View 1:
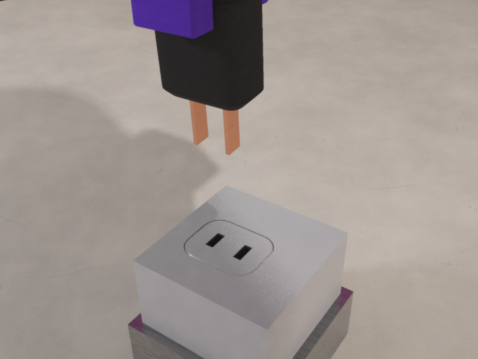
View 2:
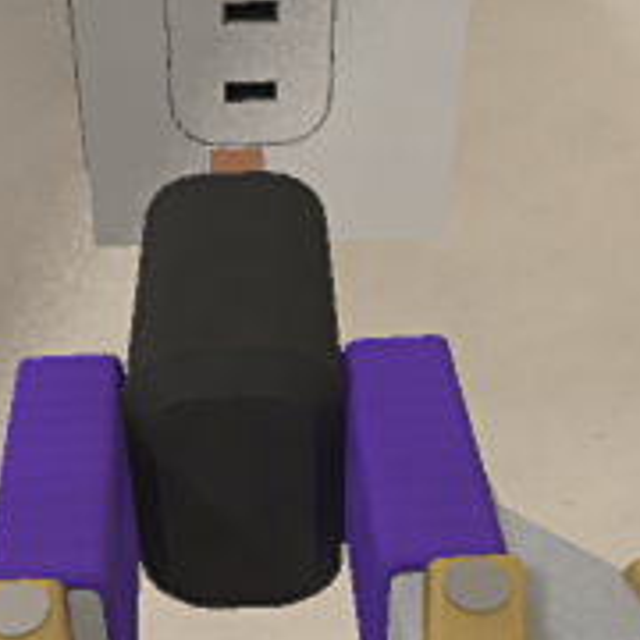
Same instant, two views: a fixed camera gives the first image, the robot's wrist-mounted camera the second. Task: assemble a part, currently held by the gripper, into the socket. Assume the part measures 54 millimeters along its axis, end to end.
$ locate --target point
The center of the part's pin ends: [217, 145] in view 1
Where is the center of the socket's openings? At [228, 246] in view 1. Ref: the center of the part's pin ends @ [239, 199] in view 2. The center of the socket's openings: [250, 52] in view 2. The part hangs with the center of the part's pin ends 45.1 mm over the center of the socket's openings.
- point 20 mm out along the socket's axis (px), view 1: [227, 203]
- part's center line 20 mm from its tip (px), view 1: [212, 91]
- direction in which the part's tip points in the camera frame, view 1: [0.04, 0.82, 0.58]
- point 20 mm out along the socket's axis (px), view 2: [257, 113]
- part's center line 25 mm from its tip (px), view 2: [238, 318]
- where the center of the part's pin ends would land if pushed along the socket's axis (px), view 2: [228, 45]
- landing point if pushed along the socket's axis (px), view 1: [220, 249]
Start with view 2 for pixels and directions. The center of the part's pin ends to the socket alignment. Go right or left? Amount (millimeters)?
3.2 mm right
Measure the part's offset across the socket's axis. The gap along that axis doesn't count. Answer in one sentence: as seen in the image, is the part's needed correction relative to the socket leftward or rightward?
Its needed correction is rightward.
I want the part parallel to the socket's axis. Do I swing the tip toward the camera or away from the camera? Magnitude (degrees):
1.0 degrees toward
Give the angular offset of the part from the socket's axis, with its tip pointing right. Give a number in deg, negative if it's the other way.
2.2
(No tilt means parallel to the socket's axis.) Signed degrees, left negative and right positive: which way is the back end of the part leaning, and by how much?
-2.2°
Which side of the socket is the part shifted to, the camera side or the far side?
The camera side, 1.6 mm.
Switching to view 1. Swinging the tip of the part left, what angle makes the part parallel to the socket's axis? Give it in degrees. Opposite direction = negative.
2.0
